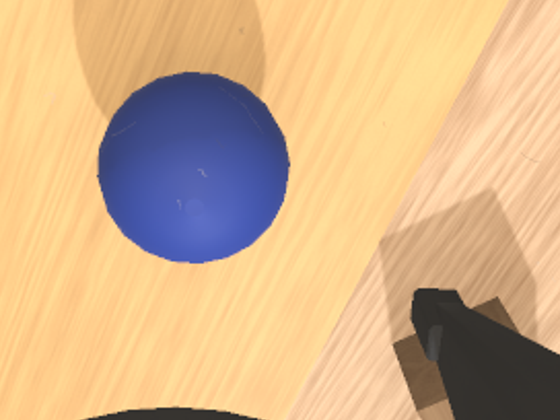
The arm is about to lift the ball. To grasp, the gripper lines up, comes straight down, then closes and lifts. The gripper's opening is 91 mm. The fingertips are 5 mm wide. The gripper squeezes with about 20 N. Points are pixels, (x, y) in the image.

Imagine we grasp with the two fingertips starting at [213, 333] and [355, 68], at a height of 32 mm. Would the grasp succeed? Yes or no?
No
